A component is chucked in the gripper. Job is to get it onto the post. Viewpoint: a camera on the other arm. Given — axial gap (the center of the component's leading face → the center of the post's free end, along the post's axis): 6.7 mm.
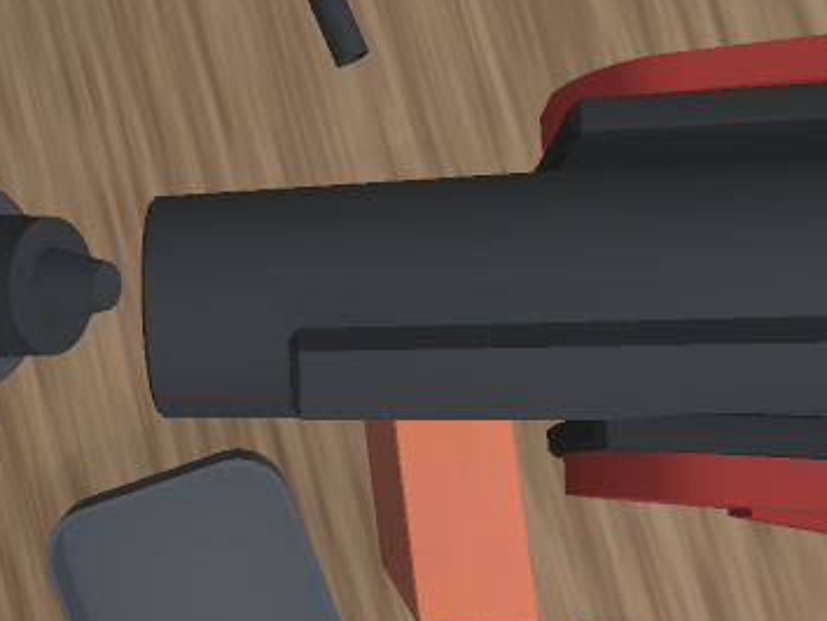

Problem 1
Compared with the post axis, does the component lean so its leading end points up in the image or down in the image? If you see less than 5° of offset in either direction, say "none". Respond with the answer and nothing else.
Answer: none

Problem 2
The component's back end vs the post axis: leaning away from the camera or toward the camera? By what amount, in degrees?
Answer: Away, 23°

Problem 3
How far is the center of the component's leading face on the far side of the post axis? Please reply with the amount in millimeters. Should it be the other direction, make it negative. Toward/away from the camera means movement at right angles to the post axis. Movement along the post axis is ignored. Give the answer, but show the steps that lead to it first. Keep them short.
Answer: Leading end at [158, 306], post at [108, 285]
Gap along the axis ≈ 6.7 mm
Pushed straight on, it lands at [80, 305]
Its miss has a component of 27.3 px toward the camera
Scale that way ≈ 7.51 px/mm
Offset = 27.3 / 7.51 = 3.6 mm
Final answer: -3.6

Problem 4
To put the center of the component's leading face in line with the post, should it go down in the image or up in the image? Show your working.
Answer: Leading end at [158, 306], post at [108, 285]
Gap along the axis ≈ 6.7 mm
Pushed straight on, it lands at [80, 305]
Its miss has a component of 19.5 px down in the image
Scale that way ≈ 13.0 px/mm
Offset = 19.5 / 13.0 = 1.5 mm
Final answer: Up

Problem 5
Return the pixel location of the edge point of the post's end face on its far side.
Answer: [121, 286]

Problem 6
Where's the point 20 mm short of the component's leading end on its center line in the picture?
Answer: [469, 296]

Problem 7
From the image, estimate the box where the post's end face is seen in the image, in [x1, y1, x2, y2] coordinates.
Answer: [94, 261, 121, 309]

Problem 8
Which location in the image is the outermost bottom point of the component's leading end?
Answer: [162, 416]

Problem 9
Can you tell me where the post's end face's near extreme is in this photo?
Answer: [94, 285]

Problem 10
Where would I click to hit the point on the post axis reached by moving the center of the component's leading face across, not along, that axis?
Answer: [183, 285]
